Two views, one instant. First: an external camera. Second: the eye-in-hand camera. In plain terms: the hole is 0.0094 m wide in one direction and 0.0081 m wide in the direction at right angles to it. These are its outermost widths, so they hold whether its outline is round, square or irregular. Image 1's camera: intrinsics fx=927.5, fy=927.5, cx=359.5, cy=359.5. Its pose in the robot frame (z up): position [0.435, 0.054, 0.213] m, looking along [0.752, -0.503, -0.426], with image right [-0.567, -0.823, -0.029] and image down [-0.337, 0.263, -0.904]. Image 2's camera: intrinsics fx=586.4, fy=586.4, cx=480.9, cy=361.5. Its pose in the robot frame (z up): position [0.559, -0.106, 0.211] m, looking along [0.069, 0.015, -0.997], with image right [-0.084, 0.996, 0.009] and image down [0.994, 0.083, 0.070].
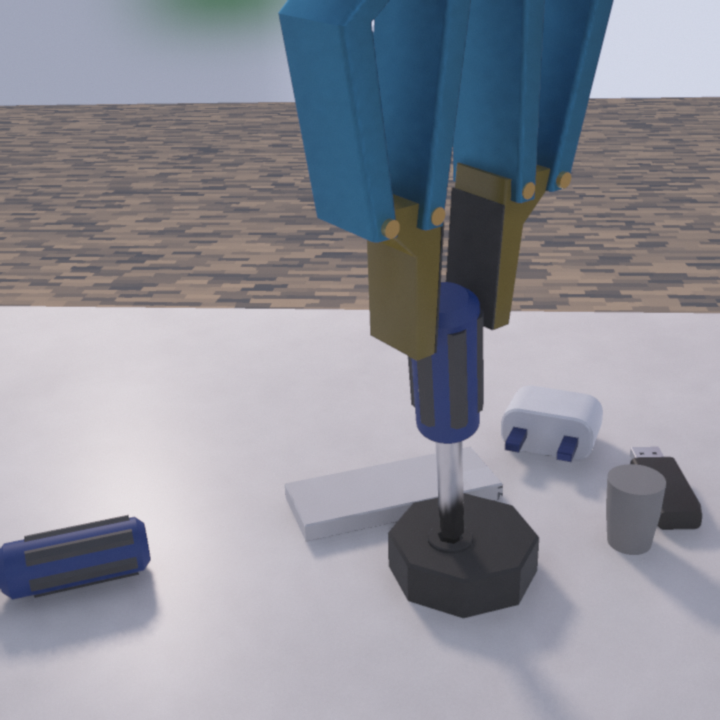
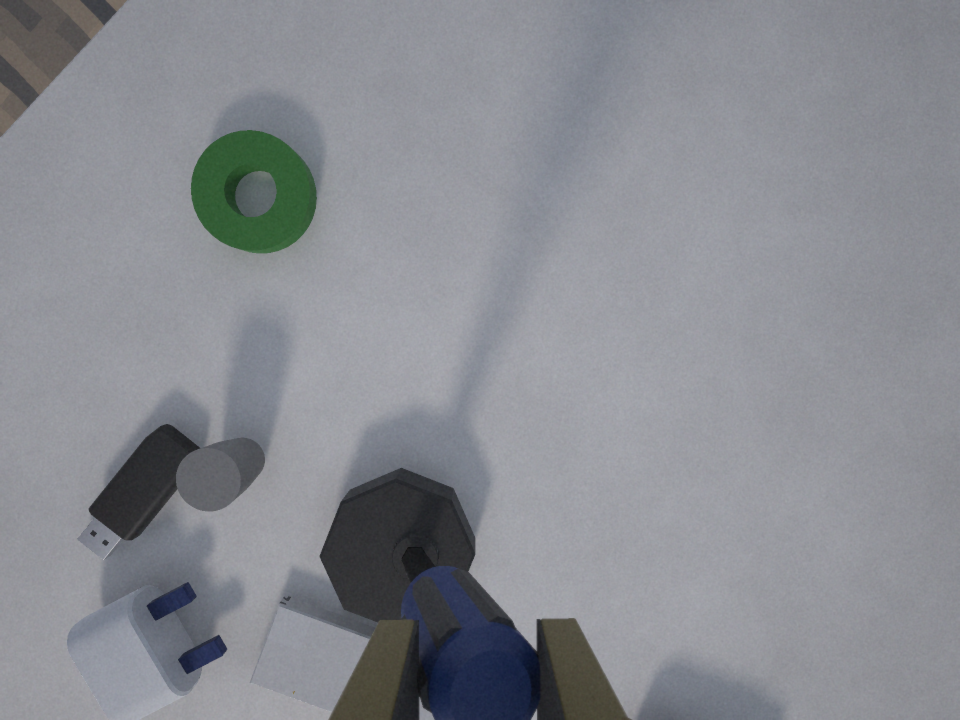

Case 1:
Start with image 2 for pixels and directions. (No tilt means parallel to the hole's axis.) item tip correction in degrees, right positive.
10
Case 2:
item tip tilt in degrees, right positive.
-10
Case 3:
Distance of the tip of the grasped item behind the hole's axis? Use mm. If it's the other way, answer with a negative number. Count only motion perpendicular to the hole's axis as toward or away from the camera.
-1
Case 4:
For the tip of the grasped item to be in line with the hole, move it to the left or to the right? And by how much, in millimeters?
0 mm
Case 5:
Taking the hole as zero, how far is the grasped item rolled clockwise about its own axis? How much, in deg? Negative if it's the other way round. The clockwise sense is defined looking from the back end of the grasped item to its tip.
0
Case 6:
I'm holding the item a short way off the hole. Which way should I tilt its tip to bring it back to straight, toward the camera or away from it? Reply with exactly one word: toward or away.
toward
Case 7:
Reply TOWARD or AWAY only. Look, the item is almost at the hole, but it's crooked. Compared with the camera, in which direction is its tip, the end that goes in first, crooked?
AWAY
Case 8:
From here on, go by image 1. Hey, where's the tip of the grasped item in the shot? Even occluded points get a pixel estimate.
[452, 531]
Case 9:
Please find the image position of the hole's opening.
[450, 536]
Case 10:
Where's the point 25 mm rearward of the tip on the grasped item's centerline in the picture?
[450, 484]
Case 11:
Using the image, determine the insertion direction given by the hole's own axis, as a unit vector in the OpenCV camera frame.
[0.03, 0.90, 0.43]
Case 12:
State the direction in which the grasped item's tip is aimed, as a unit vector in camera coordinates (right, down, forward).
[0.09, 0.75, 0.66]
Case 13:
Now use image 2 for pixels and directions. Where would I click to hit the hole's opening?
[415, 558]
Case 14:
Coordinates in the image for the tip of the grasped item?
[414, 559]
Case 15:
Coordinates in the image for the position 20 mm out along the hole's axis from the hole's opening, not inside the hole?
[408, 585]
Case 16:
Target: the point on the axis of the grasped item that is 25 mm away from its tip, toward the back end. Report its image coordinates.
[424, 577]
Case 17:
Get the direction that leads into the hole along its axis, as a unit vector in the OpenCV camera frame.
[-0.01, -0.07, 1.00]
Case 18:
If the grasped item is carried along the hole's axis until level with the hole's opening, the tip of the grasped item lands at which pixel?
[414, 556]
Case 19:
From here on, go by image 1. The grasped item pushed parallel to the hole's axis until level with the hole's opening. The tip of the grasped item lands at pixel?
[452, 537]
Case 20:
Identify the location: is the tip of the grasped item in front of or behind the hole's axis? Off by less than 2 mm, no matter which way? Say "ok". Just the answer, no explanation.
ok
